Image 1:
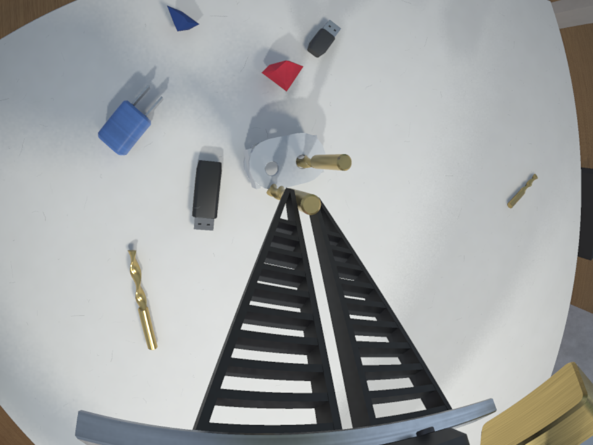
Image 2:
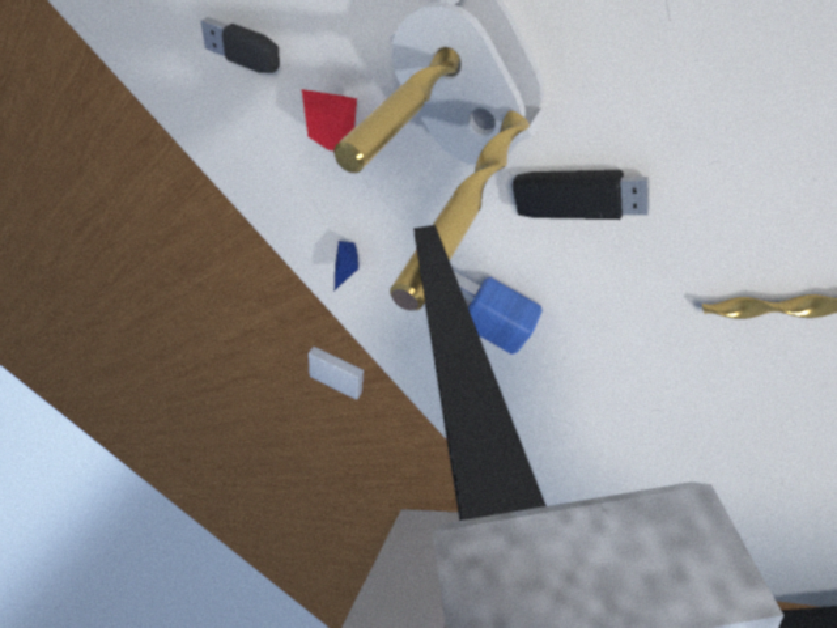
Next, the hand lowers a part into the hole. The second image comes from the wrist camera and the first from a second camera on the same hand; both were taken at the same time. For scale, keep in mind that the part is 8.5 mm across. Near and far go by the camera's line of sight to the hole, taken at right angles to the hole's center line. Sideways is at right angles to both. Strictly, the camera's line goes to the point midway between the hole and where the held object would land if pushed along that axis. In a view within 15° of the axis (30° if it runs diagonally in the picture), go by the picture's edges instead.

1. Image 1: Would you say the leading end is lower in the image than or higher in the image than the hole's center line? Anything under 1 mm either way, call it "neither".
lower
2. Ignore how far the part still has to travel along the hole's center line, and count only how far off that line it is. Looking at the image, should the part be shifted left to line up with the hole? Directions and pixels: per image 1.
No
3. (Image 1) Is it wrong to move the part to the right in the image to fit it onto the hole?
No
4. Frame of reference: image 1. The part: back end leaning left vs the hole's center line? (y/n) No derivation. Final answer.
yes
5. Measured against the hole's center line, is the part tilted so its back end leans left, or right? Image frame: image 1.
left
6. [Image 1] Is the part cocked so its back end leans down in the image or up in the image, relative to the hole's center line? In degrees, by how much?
up, 1°
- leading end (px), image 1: (271, 189)
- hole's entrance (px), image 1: (272, 168)
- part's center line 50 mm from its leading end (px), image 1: (291, 197)
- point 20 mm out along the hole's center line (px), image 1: (280, 169)
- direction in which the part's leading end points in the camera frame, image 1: [-0.27, -0.18, 0.95]
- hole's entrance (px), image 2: (481, 122)
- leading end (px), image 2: (518, 119)
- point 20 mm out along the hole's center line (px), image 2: (457, 151)
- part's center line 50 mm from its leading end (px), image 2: (457, 216)
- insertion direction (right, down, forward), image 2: [0.43, -0.65, 0.63]
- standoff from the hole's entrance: 2 mm
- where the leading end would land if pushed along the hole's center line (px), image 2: (520, 116)
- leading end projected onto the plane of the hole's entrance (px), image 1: (270, 189)
